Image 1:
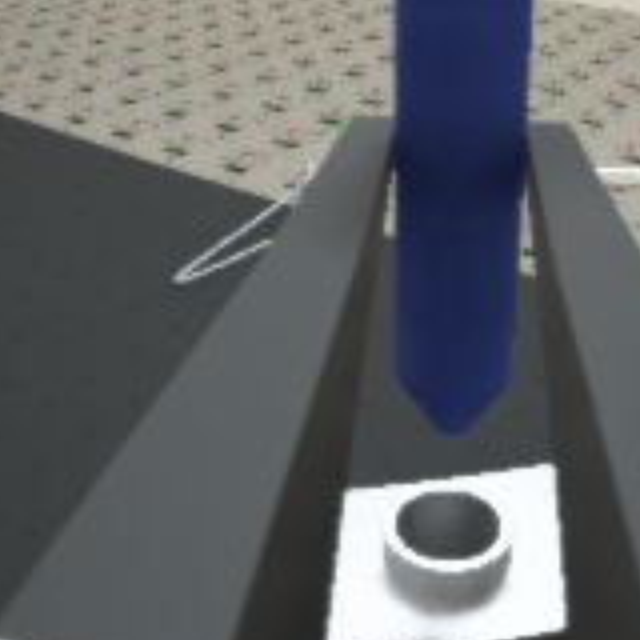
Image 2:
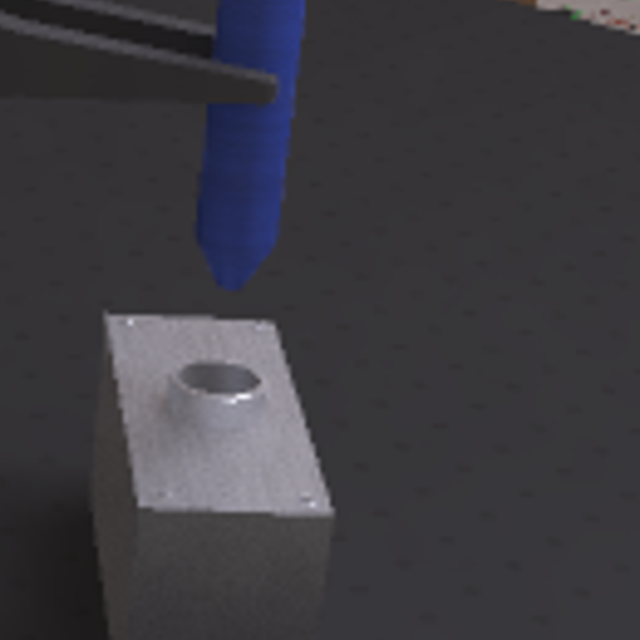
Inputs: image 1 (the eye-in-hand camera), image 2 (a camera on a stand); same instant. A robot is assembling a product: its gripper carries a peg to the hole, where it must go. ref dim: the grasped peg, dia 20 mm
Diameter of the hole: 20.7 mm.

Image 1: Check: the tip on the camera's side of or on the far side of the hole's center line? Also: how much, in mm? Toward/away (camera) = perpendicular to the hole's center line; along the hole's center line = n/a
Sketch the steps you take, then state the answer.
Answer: Image 1: tip at [452, 425], hole at [448, 524]
Image 2: tip at [230, 285], hole at [218, 378]
Let g be the gap along the axis, d the offset away from image 1's camera, and s the offset to the right in image 1
s ≈ 0.0 mm
In image 1 it looks 17.7 mm out along the axis: 0.72 g + 0.69 d = 17.7
In image 2 it looks 0.2 mm across the axis (right is positive): 0.99 d - 0.11 s = 0.2
Solving: g = 24.4 mm, d = 0.2 mm
Final answer: Far side, 0.2 mm
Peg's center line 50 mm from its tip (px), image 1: [459, 163]
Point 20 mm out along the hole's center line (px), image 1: [451, 445]
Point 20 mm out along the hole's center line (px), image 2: [227, 302]
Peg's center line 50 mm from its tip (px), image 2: [252, 82]
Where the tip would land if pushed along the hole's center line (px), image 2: [219, 378]
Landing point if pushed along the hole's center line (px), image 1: [448, 523]

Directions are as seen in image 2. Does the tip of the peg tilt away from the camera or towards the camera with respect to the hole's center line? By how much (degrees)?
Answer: Towards, 1 deg
